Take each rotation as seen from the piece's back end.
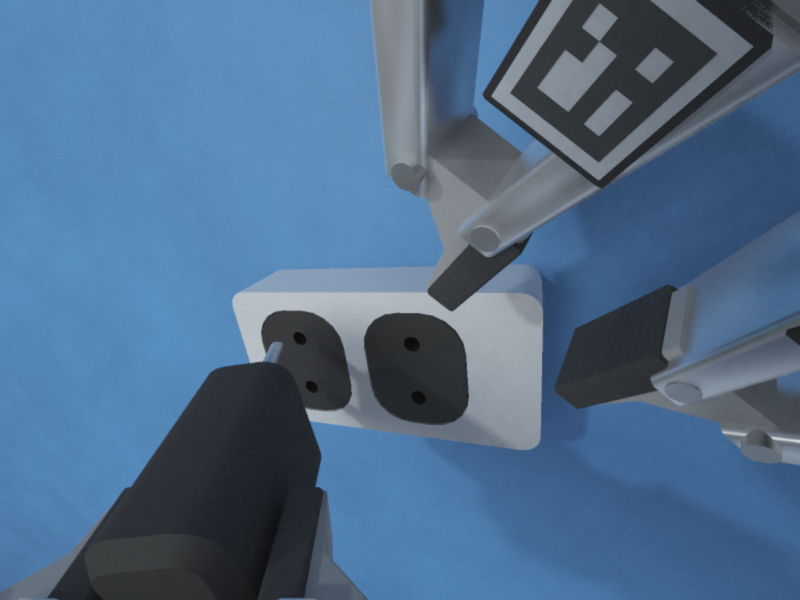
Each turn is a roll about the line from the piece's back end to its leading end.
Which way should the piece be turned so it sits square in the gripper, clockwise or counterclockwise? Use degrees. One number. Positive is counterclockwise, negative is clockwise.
-9
